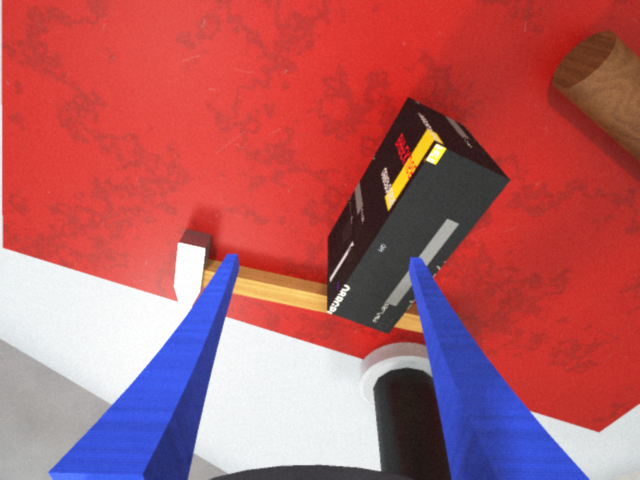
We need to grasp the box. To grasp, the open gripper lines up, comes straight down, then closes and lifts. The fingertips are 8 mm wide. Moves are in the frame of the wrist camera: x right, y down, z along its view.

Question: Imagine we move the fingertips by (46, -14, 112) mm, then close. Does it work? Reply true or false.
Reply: true

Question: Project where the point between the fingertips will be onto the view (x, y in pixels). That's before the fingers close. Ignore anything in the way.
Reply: (394, 230)

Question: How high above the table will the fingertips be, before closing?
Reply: 62 mm

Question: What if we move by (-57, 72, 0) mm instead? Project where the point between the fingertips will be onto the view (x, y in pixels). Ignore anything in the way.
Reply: (172, 455)

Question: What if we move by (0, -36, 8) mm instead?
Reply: (323, 168)
